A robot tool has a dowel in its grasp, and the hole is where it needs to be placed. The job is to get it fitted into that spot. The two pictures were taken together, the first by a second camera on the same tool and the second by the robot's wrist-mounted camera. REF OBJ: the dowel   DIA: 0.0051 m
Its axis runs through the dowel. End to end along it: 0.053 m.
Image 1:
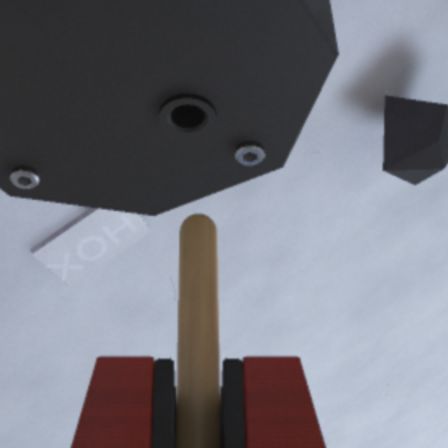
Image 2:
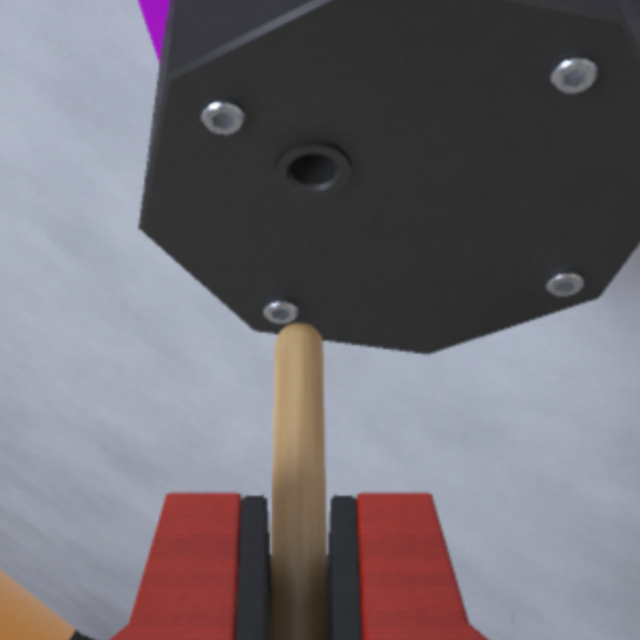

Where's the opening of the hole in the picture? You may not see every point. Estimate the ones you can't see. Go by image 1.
[187, 118]

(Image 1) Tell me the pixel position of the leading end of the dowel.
[198, 217]

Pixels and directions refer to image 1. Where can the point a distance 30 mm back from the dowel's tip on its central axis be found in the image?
[198, 433]

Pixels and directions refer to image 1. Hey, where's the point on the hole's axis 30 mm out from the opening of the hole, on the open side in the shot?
[185, 285]

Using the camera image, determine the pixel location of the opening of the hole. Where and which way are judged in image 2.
[313, 172]

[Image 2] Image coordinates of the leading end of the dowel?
[299, 327]

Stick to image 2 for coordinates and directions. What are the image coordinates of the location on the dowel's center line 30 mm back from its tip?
[299, 606]

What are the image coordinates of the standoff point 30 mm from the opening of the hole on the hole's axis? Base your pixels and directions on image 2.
[315, 392]

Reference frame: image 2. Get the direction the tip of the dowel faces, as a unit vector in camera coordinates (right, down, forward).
[0.00, -0.76, 0.65]

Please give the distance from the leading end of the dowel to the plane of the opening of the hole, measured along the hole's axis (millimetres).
20.6 mm

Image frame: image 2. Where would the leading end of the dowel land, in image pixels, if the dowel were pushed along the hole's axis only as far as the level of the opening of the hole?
[299, 186]

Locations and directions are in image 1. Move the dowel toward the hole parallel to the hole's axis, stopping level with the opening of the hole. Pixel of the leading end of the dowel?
[198, 108]

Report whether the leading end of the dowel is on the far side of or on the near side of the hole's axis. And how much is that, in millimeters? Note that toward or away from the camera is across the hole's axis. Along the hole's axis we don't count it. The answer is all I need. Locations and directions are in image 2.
Far side, 2.3 mm

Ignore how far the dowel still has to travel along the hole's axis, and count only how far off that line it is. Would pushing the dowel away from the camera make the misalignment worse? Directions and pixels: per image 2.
Yes

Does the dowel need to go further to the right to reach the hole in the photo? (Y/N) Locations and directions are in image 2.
Y

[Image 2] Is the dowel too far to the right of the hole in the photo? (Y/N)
N

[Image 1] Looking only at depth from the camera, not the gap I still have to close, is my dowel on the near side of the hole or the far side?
It's on the near side.

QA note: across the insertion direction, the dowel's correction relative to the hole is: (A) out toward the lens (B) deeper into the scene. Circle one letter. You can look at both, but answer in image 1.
B
